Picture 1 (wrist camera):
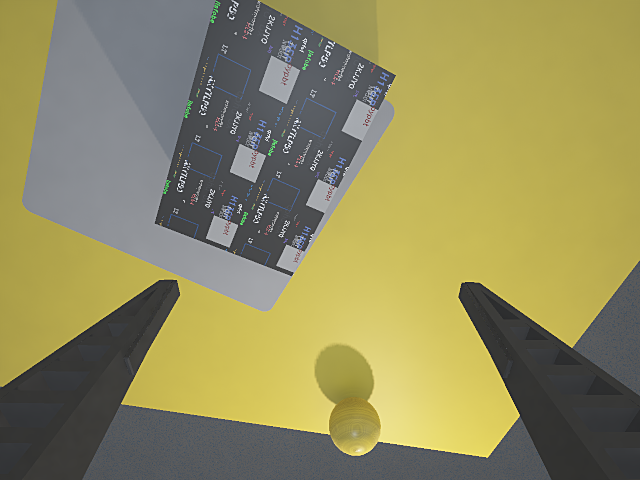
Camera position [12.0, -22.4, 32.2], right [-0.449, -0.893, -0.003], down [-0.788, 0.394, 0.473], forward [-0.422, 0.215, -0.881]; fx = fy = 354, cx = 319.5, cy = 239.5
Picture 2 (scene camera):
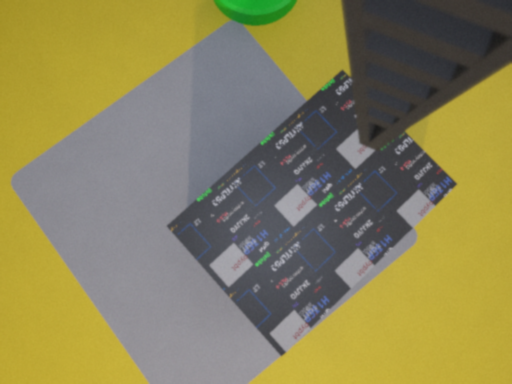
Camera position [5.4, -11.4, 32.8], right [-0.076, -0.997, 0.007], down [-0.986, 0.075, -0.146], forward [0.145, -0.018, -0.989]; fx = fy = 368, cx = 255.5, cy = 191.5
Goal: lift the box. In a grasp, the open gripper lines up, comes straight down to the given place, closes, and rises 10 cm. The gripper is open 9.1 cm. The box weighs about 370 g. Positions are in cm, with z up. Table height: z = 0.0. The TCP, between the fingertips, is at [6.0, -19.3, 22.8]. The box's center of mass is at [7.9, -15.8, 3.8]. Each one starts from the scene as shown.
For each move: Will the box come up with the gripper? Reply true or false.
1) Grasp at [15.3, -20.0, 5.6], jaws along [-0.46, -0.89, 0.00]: false
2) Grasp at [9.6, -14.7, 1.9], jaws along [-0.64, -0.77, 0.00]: false
